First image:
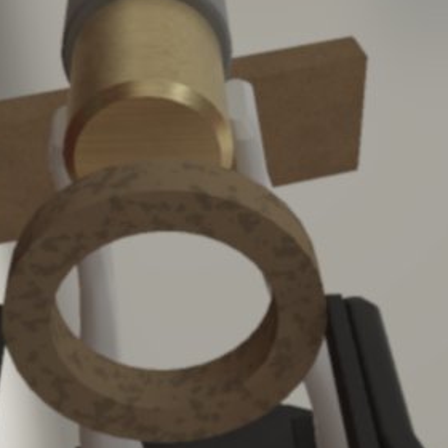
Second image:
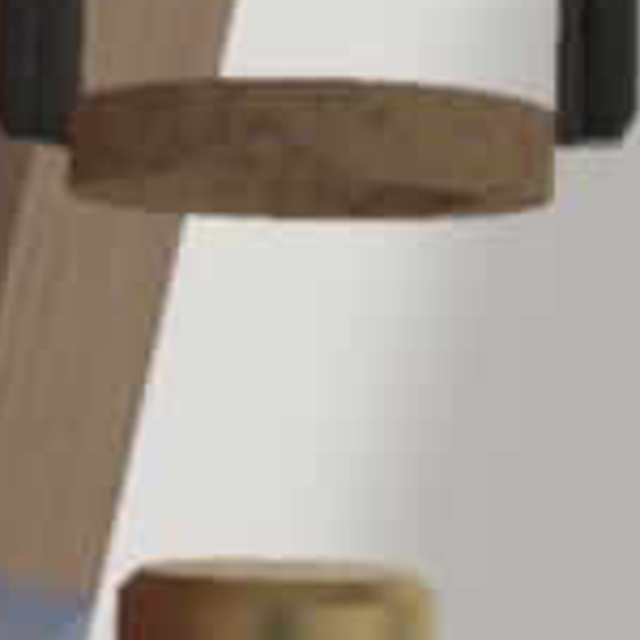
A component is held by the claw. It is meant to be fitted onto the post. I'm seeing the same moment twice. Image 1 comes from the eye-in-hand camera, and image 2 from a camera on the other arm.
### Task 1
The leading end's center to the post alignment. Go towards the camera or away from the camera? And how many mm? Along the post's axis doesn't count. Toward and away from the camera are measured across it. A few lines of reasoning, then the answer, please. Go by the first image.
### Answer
The first image: leading end at (163, 286), post at (148, 159)
The second image: leading end at (309, 199), post at (277, 568)
Let g be the gap along the axis, d the offset away from the first image's camera, and s the offset to the right in the first image
s ≈ 1.5 mm
In the first image it looks 13.2 mm out along the axis: 0.56 g + 0.83 d - 0.01 s = 13.2
In the second image it looks 24.5 mm out along the axis: 1.0 g - 0.08 d - 0.01 s = 24.5
Solving: g = 24.5 mm, d = -0.6 mm
Final answer: away, 0.6 mm
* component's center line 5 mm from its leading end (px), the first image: (164, 319)
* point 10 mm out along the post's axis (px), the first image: (148, 207)
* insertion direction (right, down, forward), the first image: [-0.02, -0.44, 0.90]
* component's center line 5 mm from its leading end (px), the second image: (310, 125)
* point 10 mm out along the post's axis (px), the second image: (281, 416)
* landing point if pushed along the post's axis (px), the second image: (301, 568)
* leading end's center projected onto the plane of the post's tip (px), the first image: (159, 155)
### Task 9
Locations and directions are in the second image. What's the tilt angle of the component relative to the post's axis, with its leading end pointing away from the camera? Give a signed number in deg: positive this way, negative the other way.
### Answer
0
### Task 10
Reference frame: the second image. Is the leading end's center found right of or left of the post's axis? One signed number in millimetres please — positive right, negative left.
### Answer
+1.6
